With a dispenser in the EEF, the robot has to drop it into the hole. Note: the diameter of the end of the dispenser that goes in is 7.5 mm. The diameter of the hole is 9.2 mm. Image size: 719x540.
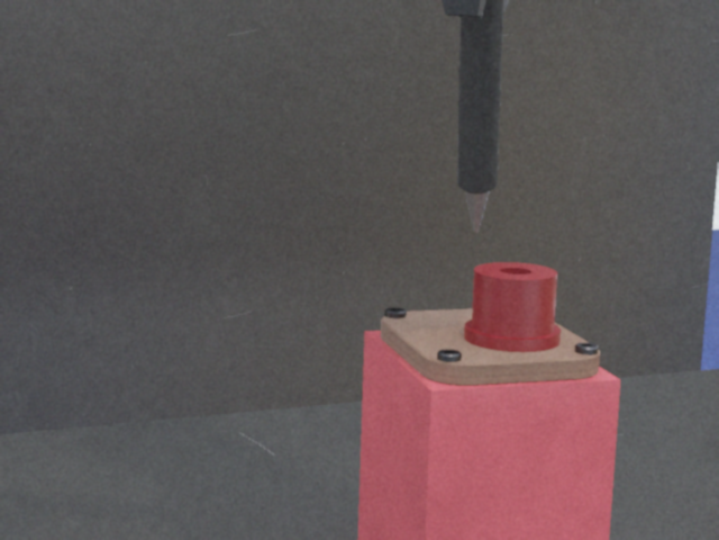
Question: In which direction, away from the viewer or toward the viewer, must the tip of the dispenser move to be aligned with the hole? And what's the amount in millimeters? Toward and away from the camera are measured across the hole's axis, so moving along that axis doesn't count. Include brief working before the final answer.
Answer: Bottom at [476, 231], hole at [515, 271]
Gap along the axis ≈ 9.1 mm
Pushed straight in, it lands at [474, 262]
Its miss has a component of 6.0 px away from the viewer
Scale that way ≈ 0.73 px/mm
Offset = 6.0 / 0.73 = 8.2 mm
So: 8.2 mm toward
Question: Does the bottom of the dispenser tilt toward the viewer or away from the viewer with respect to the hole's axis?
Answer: away
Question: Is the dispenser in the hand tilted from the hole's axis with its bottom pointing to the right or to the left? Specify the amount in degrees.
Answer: 1° right
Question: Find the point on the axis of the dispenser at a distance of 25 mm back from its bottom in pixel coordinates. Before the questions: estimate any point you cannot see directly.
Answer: [478, 154]
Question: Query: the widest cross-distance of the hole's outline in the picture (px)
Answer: 33
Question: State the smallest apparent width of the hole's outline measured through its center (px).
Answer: 7
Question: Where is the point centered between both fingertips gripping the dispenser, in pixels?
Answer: [473, 19]
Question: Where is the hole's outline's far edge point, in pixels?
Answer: [515, 267]
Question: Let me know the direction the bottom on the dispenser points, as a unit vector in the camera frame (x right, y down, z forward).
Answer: [0.03, 0.82, 0.57]
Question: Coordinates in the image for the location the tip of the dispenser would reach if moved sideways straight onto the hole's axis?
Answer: [517, 238]
